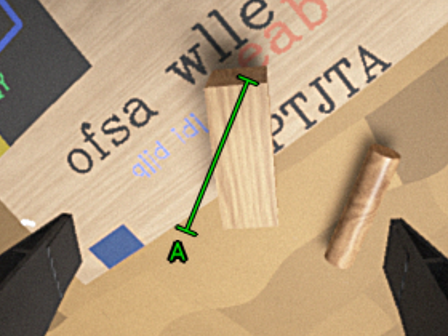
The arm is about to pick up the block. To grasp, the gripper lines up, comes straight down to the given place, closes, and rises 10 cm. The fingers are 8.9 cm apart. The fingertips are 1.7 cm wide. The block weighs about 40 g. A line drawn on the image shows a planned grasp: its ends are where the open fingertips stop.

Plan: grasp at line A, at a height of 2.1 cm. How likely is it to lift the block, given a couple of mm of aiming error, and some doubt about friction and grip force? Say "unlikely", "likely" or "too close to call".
unlikely
